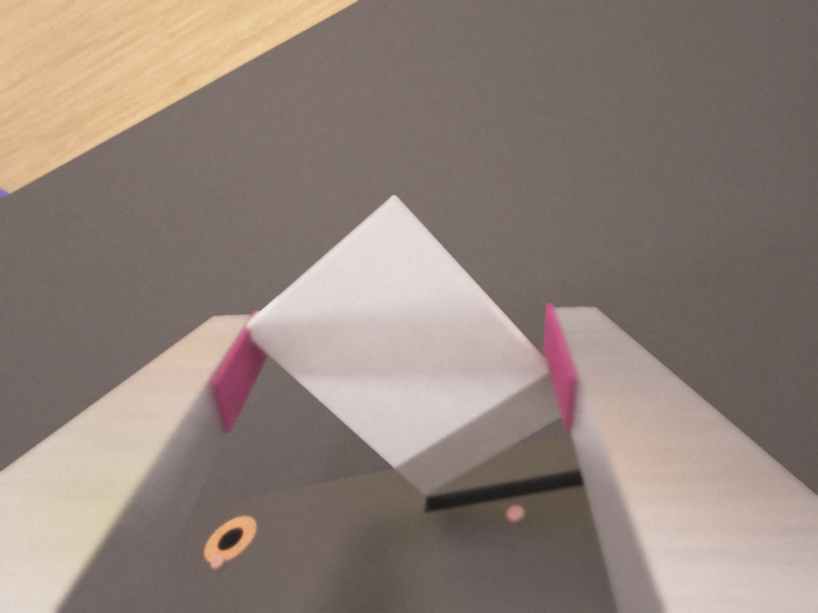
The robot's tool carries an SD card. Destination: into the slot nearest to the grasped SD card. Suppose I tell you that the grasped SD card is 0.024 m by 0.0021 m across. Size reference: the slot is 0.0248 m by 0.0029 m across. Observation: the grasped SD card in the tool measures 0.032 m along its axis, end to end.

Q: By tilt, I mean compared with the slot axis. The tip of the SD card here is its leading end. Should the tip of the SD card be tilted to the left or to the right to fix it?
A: The tip should be tilted to the left.

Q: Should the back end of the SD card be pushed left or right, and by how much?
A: Right, 21°

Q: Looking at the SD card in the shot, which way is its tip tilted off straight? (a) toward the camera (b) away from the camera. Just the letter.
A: a

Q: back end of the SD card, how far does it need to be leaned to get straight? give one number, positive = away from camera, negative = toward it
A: -6°

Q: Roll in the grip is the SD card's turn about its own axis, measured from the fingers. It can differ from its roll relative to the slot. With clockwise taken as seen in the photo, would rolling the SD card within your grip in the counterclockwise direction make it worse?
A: No
